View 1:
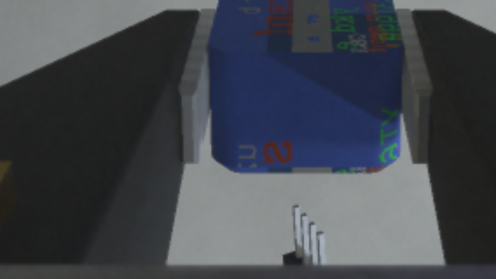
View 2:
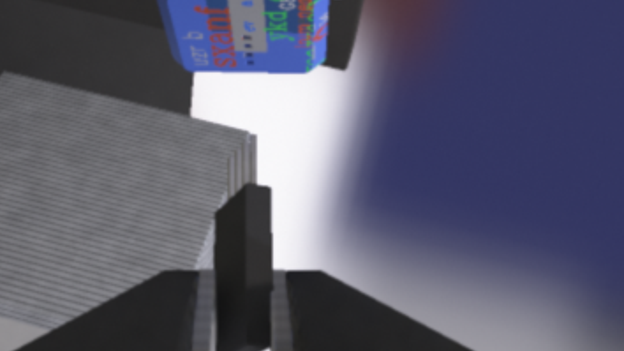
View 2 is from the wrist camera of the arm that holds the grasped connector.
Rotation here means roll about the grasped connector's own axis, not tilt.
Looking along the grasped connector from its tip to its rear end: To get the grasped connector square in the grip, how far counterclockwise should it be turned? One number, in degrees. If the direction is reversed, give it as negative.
-22

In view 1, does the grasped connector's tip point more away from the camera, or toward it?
toward

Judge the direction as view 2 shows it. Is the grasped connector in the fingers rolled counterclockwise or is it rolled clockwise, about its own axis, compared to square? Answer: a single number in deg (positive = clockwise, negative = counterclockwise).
22

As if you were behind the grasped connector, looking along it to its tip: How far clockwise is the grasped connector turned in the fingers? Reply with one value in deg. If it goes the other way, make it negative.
22

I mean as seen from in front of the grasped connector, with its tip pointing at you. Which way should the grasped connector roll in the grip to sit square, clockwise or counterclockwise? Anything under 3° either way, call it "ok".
clockwise
